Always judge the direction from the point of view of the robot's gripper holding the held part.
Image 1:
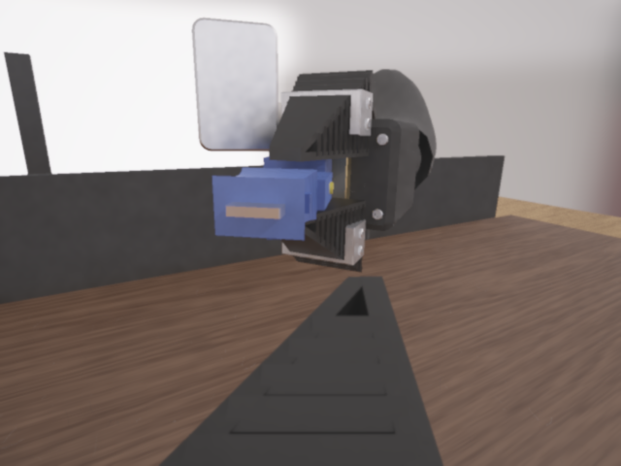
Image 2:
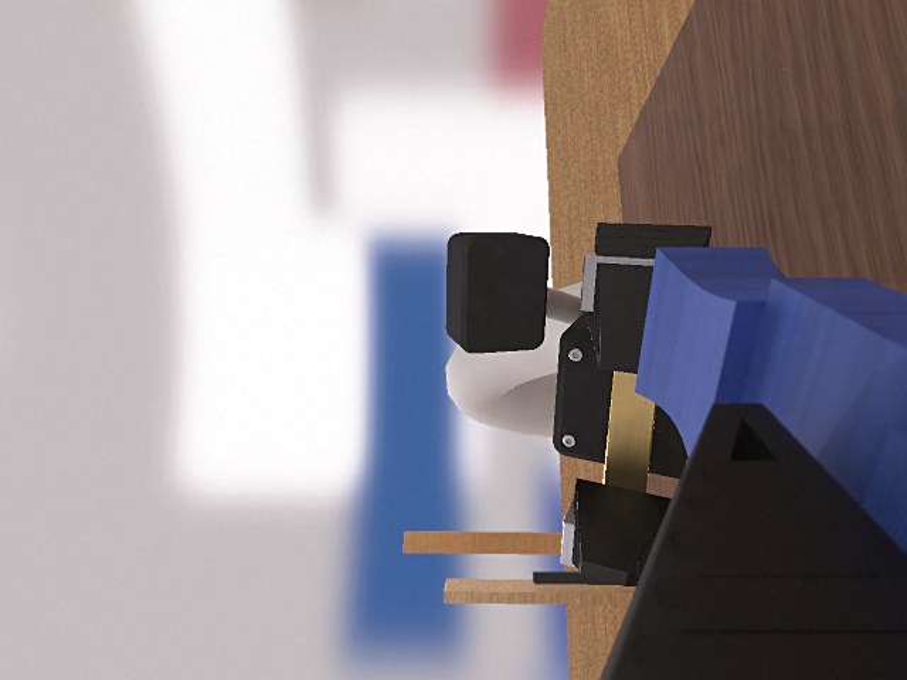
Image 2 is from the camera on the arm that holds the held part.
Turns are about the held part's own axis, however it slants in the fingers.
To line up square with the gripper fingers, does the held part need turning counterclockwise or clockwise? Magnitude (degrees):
0 degrees
